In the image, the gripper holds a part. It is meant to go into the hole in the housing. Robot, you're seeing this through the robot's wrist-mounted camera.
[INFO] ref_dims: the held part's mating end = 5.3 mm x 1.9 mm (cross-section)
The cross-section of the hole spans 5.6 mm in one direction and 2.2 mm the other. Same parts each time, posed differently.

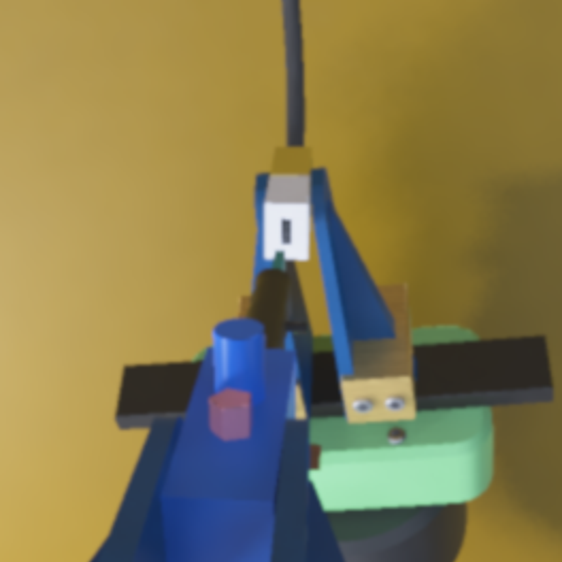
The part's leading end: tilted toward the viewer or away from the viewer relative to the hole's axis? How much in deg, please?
Away, 3°

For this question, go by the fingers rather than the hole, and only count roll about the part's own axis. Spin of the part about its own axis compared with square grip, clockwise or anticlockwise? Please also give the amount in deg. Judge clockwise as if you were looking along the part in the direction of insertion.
0°

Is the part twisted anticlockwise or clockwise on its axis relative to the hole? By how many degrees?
0°

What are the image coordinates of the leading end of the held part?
(280, 262)

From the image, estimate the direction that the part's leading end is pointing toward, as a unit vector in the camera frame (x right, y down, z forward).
[0.03, -0.41, 0.91]

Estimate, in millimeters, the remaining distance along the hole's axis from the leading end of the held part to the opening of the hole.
19.1 mm

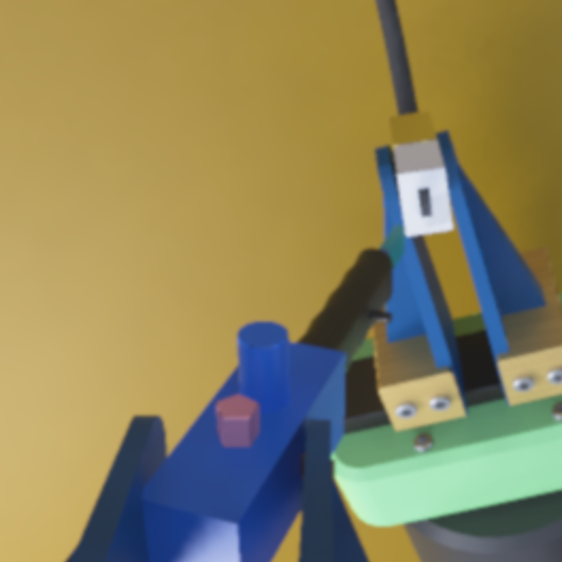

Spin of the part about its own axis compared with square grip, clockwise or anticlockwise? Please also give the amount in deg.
0°

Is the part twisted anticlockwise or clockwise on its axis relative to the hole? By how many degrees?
Clockwise, 11°

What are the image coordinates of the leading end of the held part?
(400, 238)

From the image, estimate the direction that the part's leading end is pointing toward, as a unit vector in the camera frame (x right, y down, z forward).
[0.32, -0.48, 0.82]

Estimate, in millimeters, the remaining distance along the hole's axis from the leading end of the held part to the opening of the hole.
3.9 mm

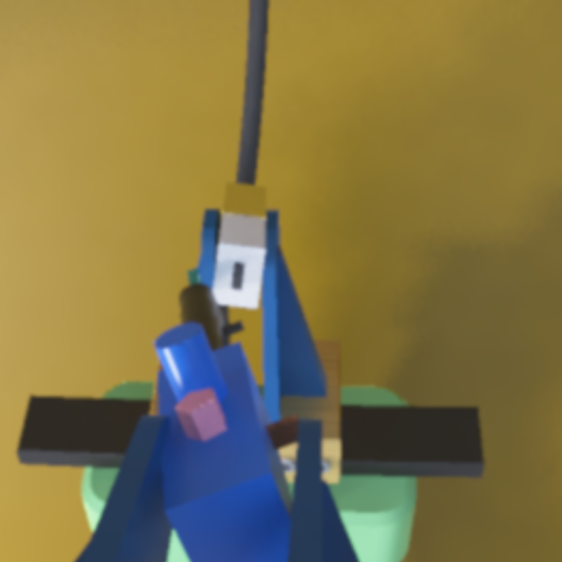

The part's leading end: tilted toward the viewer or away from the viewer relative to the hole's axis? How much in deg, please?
Away, 5°

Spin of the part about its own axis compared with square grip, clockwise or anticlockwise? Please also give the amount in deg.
Anticlockwise, 19°

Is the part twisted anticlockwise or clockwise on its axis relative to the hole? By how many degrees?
Anticlockwise, 26°

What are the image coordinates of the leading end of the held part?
(196, 281)

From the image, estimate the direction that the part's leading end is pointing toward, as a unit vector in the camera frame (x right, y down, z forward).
[-0.17, -0.36, 0.92]

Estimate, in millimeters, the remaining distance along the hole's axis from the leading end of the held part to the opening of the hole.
0.8 mm

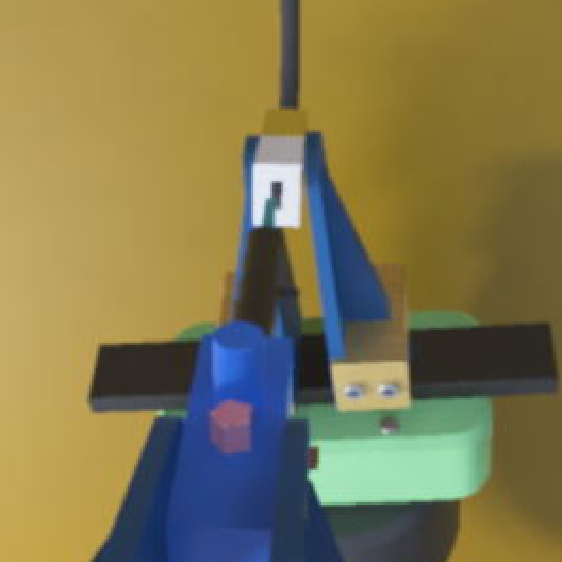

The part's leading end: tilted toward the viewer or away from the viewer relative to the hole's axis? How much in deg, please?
Toward, 6°

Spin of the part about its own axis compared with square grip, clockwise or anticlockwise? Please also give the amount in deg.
Clockwise, 2°

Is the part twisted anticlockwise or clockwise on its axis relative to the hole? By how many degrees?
0°

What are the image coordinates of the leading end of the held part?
(270, 210)

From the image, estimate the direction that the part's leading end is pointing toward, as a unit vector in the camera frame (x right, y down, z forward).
[0.01, -0.55, 0.83]

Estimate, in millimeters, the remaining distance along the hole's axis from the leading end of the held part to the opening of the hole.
4.9 mm

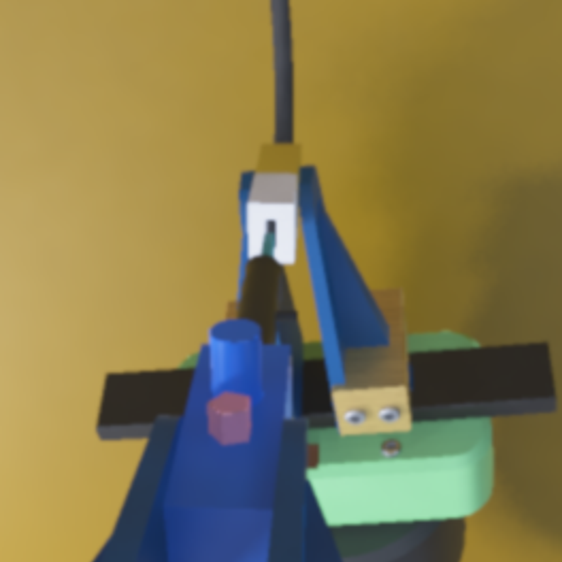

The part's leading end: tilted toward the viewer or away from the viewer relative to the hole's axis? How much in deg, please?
0°

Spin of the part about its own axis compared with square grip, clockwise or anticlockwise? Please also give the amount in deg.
0°

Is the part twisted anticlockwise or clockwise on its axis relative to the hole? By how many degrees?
0°

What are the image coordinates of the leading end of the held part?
(269, 246)

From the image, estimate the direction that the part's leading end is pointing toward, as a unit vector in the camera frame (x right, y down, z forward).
[0.00, -0.46, 0.89]

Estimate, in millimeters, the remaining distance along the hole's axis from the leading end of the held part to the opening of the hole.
5.8 mm

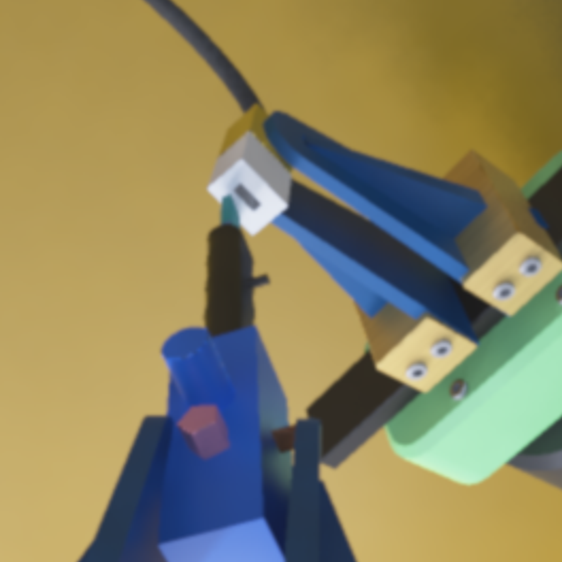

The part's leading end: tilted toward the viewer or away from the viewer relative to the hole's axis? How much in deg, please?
Toward, 5°

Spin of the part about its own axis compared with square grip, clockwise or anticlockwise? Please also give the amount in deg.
Anticlockwise, 17°

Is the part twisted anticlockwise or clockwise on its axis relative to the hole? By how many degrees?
Clockwise, 25°

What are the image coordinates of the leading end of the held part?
(230, 206)

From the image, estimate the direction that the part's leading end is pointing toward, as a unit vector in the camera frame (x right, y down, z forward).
[-0.08, -0.56, 0.82]

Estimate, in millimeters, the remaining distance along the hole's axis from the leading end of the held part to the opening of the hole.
0.5 mm

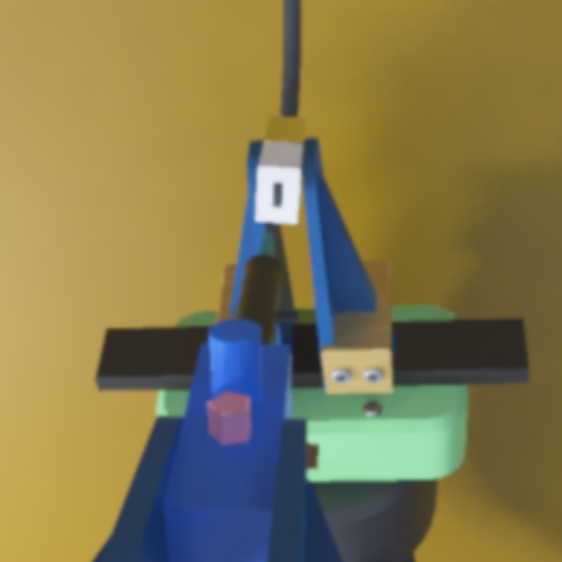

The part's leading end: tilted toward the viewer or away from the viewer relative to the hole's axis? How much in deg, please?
0°

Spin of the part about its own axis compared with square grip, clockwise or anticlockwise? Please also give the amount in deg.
0°

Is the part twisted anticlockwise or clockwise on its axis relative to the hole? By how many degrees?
Anticlockwise, 3°

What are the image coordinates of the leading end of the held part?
(268, 246)

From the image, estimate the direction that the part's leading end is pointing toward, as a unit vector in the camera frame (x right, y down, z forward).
[0.00, -0.46, 0.89]

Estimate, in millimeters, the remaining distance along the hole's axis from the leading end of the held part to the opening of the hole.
26.1 mm

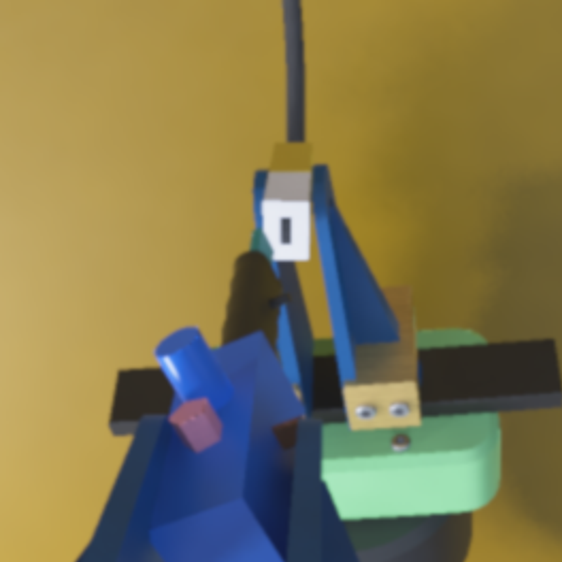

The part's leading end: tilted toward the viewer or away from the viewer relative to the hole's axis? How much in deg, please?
Toward, 1°

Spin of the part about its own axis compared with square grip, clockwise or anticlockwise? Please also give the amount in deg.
Anticlockwise, 25°

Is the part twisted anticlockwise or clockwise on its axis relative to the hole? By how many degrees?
Anticlockwise, 25°

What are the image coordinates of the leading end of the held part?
(263, 240)

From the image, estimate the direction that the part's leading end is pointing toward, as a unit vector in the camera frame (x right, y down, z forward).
[-0.01, -0.48, 0.88]

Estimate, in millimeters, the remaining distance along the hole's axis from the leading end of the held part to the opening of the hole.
9.6 mm
